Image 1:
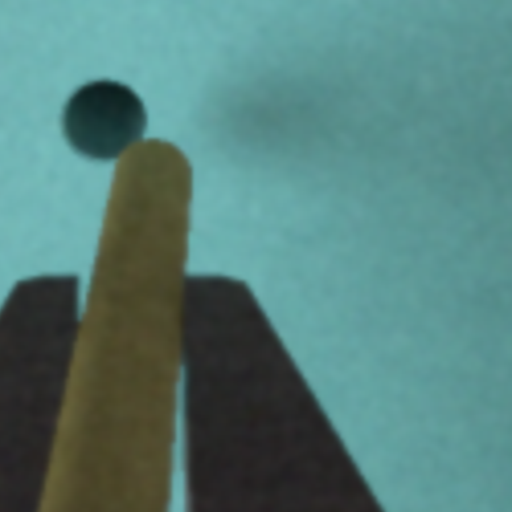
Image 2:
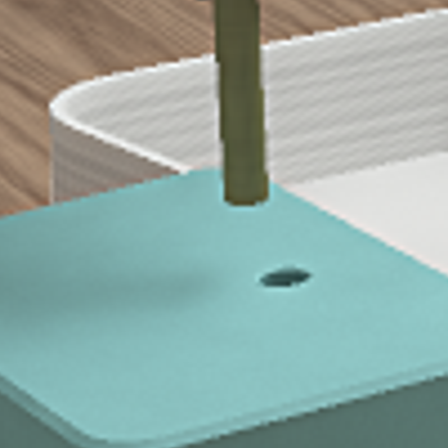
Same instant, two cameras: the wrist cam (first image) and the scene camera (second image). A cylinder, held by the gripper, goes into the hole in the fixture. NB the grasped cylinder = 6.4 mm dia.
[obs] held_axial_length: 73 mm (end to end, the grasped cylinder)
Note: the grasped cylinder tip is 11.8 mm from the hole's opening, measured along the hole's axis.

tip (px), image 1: (153, 176)
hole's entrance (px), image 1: (105, 121)
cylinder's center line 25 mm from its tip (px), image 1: (138, 279)
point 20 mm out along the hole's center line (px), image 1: (96, 187)
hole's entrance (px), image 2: (282, 277)
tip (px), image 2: (246, 198)
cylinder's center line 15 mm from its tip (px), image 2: (240, 98)
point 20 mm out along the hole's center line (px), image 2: (271, 145)
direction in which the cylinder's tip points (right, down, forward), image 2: [0.09, 0.93, 0.36]
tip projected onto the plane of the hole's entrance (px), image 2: (253, 276)
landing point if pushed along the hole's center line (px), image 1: (154, 138)

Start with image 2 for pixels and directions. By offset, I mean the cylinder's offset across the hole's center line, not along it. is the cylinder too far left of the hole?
yes

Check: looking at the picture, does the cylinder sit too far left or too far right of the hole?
Too far left

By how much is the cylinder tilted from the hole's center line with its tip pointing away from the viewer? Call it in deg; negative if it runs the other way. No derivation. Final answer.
0

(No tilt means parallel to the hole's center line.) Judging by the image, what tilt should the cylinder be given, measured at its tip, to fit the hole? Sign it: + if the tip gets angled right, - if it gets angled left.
2°

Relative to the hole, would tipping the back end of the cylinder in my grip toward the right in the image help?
No

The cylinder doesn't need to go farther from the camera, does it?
No, it doesn't.

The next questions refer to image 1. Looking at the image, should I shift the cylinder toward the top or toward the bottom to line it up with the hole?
Shift it toward the top of the image.

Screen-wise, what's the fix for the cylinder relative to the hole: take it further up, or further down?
Take it further up on the screen.

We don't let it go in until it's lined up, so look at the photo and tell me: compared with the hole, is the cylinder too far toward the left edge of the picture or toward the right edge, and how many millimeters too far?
Toward the right edge, 4 mm
